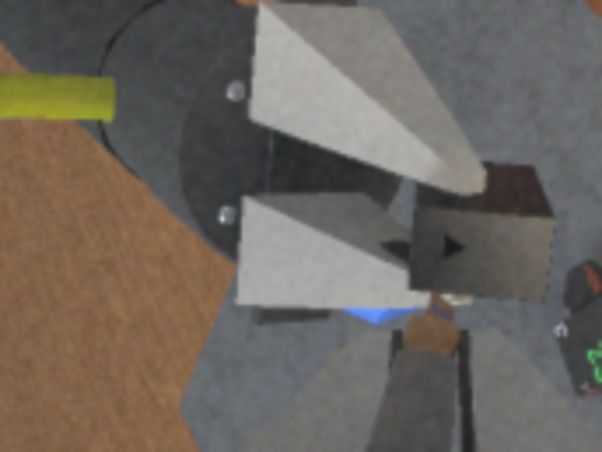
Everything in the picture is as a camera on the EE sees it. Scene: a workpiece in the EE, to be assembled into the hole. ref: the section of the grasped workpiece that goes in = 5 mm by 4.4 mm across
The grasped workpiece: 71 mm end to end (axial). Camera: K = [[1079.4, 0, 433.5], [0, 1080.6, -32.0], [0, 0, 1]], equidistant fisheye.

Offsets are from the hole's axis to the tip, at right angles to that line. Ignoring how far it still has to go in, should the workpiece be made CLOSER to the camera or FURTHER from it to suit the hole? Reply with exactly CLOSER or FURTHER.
FURTHER

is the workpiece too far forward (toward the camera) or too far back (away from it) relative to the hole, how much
too far forward, 2.7 mm
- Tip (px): [438, 304]
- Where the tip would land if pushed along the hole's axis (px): [437, 234]
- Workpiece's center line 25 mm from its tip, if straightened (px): [439, 363]
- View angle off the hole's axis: 16 degrees

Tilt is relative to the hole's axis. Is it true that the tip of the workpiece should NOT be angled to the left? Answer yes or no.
no

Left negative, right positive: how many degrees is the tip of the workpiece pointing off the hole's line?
2°

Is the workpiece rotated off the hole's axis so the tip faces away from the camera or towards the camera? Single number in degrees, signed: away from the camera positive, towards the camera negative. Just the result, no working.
7

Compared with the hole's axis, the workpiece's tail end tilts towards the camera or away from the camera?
Towards
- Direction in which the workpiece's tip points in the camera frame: [0.05, 0.09, 0.99]

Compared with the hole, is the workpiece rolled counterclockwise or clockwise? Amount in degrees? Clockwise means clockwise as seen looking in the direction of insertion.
Unclear from this view: somewhere between 15 degrees clockwise and 20 degrees counterclockwise. I'd look again from closer, or from another side.
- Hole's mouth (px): [451, 247]
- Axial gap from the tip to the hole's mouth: 42.1 mm
